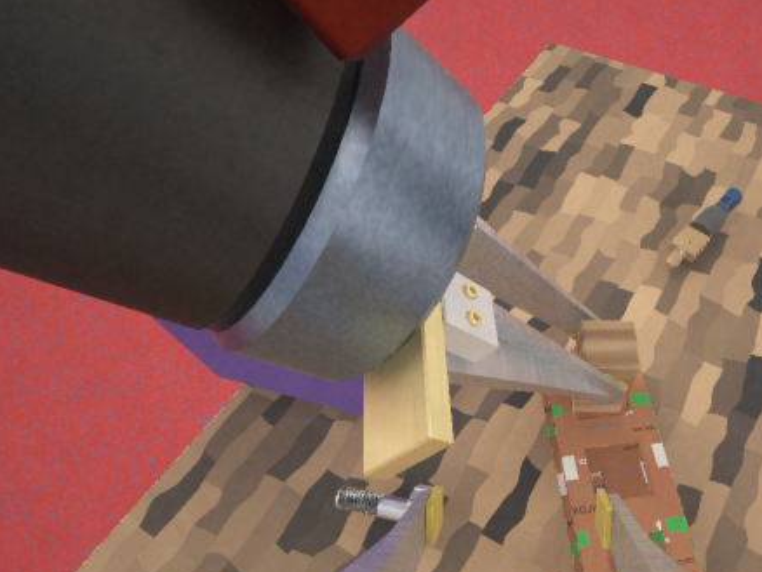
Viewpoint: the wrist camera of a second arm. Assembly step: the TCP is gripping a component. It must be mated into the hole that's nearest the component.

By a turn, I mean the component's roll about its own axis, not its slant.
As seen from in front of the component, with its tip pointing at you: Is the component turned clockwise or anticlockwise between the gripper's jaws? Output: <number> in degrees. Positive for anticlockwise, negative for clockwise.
7
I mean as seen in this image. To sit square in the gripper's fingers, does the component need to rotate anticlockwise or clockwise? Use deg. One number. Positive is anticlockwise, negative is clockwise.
7
